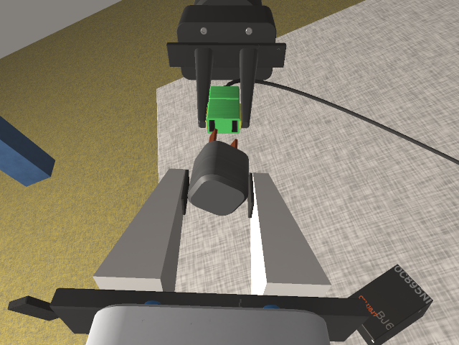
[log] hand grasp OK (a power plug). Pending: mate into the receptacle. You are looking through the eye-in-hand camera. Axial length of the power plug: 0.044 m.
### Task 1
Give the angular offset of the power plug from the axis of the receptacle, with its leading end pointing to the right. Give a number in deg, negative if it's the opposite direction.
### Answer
3
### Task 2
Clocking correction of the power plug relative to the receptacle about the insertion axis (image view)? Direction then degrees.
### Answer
CCW 31 deg
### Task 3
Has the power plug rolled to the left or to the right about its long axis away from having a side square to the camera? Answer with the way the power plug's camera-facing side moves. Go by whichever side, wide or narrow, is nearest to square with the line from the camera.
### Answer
Right
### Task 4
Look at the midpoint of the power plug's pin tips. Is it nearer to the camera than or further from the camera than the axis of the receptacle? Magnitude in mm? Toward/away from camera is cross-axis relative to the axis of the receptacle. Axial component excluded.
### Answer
Further, 2.2 mm
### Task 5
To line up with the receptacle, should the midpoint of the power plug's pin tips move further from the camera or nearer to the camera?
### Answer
Nearer
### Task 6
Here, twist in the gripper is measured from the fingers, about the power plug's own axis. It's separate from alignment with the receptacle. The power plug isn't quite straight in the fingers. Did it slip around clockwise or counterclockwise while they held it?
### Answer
It slipped around clockwise, 27 degrees.
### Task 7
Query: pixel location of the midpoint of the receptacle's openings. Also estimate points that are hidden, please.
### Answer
(223, 126)
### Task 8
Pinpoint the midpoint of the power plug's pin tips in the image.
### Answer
(223, 137)
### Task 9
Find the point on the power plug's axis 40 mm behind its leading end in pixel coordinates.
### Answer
(217, 192)
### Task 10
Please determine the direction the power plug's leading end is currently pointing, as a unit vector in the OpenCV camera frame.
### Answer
[0.06, -0.71, 0.71]
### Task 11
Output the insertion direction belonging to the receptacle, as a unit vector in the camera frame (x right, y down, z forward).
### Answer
[0.01, -0.71, 0.71]
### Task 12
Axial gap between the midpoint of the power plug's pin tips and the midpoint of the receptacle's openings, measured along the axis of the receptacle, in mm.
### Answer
7.2 mm
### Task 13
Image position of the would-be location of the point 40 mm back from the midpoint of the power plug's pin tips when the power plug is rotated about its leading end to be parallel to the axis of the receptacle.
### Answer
(221, 192)
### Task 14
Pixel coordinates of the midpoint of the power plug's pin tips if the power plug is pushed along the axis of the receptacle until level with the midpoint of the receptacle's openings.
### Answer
(224, 129)
